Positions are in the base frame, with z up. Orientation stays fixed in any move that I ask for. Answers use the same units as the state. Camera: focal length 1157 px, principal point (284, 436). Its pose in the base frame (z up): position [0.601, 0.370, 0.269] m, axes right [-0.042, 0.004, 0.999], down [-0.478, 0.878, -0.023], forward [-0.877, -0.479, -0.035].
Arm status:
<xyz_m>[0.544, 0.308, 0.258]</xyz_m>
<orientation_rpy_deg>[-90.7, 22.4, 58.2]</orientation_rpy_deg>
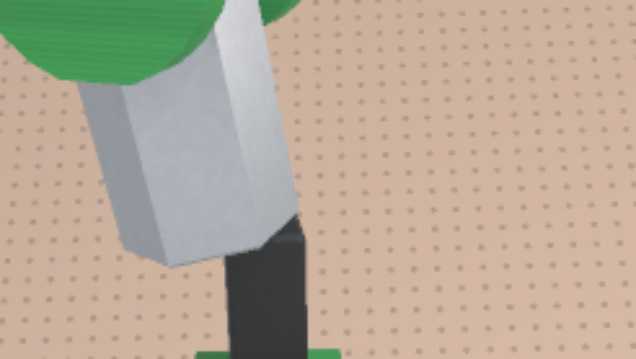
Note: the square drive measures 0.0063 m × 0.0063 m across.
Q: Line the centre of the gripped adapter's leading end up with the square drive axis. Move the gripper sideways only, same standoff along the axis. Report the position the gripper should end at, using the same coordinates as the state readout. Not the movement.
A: [0.541, 0.304, 0.262]
